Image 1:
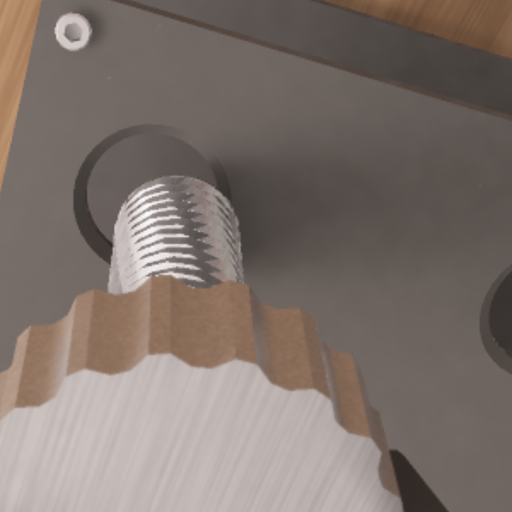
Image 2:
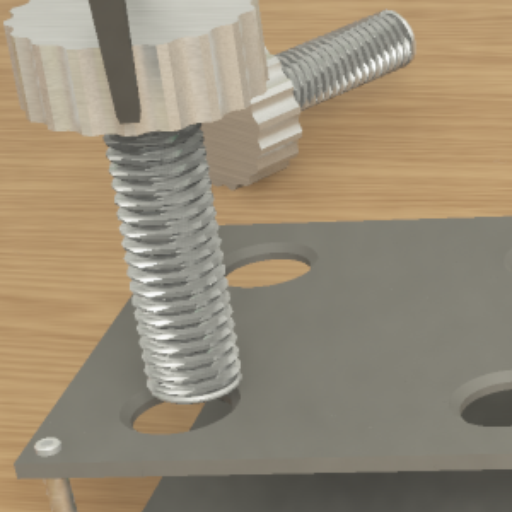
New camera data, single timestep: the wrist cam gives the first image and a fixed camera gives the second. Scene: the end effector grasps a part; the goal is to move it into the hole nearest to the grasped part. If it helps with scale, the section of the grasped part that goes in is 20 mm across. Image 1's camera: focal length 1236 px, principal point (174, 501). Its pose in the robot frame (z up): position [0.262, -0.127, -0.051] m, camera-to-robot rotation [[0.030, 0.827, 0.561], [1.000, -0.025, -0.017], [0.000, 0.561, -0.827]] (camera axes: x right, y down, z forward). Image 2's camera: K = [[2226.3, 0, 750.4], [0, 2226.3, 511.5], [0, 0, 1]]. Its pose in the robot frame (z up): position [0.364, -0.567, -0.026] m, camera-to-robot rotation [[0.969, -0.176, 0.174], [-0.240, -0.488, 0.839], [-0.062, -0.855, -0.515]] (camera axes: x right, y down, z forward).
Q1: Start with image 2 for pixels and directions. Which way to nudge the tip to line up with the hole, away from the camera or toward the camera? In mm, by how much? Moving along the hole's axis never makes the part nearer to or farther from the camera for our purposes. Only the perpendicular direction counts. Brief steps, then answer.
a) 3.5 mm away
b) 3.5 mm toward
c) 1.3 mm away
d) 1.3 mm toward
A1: Image 2: tip at (195, 384), hole at (180, 405)
Image 1: tip at (176, 231), hole at (152, 203)
Let g be the gap along the axis, d the offset away from image 2's camera, and s the offset to the right in image 2
s ≈ 4.1 mm
In image 2 it looks 3.6 mm out along the axis: 0.9 g + 0.44 d = 3.6
In image 1 it looks 4.0 mm across the axis (right is positive): 0.99 d + 0.14 s = 4.0
Solving: g = 2.3 mm, d = 3.5 mm
Answer: b

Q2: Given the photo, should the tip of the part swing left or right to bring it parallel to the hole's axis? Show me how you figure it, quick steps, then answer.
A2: Tip at (195, 384)
50 mm back along its center line: (158, 162)
If it were straight, that would be at (148, 164)
The difference has a component of 9.9 px right
At about 5.12 px/mm, that's 9.9 / 5.12 = 1.9 mm
Its back end leans asin(1.9 / 50) = 2° that way, so its tip points left
Answer: Right

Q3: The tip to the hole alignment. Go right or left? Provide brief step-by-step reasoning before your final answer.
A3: Tip at (195, 384), hole at (180, 405)
Gap along the axis ≈ 2.4 mm
Pushed straight in, it lands at (197, 394)
Its miss has a component of 19.8 px right
Scale that way ≈ 4.85 px/mm
Offset = 19.8 / 4.85 = 4.1 mm
Answer: Left

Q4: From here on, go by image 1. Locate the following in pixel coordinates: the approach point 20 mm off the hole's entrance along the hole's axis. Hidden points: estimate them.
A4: (150, 252)

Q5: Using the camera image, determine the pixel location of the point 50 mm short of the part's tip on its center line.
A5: (177, 395)

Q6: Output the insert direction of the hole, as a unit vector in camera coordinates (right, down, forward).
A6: [0.00, -0.56, 0.83]

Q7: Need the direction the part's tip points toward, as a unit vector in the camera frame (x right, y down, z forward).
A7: [0.00, -0.59, 0.80]

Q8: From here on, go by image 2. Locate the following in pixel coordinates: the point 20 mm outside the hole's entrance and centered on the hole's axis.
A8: (161, 320)

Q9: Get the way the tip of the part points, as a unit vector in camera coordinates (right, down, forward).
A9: [0.02, 0.86, 0.51]

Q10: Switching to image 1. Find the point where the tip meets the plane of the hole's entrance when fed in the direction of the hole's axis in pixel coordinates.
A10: (176, 225)

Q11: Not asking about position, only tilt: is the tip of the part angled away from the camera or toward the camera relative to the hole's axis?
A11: Toward
